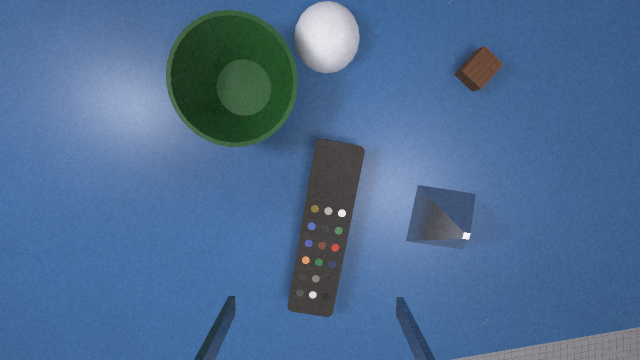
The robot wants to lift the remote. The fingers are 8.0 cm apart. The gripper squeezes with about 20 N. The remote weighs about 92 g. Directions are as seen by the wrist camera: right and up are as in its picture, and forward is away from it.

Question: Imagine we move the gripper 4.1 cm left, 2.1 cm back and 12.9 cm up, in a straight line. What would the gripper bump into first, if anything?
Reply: Nothing
